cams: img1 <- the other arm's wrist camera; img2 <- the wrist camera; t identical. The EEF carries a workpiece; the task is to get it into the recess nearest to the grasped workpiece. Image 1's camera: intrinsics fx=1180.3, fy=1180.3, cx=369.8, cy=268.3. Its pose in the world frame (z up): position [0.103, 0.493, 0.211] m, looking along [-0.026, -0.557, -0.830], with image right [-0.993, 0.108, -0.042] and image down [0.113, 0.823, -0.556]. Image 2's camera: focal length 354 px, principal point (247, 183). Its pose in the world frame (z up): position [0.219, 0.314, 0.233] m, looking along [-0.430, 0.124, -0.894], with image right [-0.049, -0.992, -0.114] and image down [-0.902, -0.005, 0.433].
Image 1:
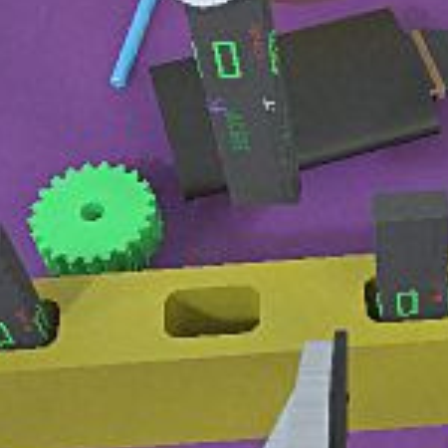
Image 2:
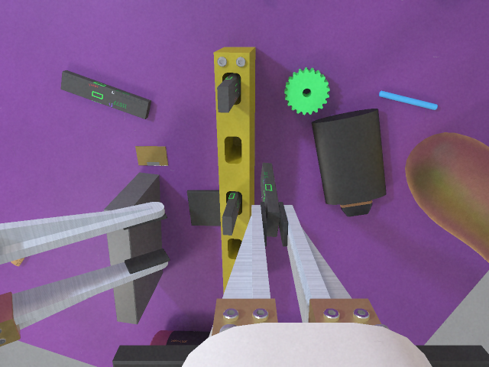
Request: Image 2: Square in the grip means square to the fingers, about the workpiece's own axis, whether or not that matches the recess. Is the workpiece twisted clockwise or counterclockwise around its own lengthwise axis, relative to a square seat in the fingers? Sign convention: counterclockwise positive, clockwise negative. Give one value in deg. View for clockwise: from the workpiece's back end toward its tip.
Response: -6
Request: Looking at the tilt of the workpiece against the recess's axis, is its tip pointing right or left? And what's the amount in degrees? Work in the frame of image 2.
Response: 6 degrees left
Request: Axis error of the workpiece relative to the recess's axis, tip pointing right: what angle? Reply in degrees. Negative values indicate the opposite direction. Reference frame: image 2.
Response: -6
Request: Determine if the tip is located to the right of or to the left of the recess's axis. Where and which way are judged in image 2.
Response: right
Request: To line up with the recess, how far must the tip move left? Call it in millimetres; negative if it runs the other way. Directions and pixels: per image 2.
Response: 27
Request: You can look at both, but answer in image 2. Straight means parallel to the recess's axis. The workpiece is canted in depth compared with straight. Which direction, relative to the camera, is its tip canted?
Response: Away from the camera
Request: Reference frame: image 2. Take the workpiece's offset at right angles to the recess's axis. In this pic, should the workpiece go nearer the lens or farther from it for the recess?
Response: Nearer
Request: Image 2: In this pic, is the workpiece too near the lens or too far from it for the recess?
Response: Too far
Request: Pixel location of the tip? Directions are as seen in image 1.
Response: (267, 194)
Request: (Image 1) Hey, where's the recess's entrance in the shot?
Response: (212, 311)
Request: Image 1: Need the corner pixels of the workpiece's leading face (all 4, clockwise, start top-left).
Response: (235, 184), (302, 182), (299, 204), (231, 206)
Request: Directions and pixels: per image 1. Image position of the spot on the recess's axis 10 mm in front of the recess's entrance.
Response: (204, 285)
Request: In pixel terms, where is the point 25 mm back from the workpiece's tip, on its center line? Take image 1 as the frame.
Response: (249, 110)
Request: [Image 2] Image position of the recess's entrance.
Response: (233, 150)
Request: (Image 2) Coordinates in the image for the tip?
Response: (266, 172)
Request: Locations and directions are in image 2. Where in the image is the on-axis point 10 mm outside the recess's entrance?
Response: (230, 155)
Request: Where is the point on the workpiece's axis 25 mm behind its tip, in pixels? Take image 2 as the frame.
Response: (267, 187)
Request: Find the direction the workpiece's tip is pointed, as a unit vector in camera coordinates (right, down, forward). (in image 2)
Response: [0.00, -0.41, 0.91]
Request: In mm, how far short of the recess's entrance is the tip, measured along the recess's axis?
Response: 8 mm
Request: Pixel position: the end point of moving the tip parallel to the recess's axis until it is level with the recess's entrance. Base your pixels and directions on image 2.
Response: (266, 168)
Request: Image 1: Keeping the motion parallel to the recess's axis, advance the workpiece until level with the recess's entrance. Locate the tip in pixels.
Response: (270, 215)
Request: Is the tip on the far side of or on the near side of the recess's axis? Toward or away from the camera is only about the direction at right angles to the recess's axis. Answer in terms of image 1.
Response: far side
